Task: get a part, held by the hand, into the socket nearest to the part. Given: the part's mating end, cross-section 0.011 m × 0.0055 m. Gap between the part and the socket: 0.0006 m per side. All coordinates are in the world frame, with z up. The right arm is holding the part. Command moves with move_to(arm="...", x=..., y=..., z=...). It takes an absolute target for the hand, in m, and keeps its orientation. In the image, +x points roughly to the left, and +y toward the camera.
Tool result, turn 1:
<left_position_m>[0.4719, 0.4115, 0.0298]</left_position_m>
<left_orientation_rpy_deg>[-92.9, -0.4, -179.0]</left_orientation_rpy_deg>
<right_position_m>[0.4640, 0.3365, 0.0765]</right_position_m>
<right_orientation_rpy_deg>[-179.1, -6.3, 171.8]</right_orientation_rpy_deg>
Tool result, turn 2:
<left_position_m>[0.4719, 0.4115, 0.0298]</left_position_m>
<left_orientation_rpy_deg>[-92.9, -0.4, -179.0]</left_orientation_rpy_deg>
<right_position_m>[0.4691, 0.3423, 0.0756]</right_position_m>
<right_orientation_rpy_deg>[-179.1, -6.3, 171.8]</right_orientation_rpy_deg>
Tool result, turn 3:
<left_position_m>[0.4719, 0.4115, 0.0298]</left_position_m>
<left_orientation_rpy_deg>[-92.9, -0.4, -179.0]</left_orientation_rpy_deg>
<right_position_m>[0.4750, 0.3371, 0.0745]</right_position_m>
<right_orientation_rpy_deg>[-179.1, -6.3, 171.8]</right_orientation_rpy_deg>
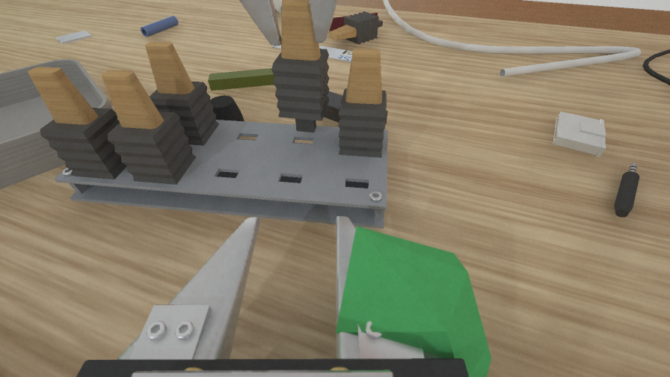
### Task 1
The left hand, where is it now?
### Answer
[0.4719, 0.4115, 0.0298]
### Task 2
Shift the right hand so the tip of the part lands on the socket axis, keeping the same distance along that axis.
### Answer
move_to(arm="right", x=0.4772, y=0.3399, z=0.0745)
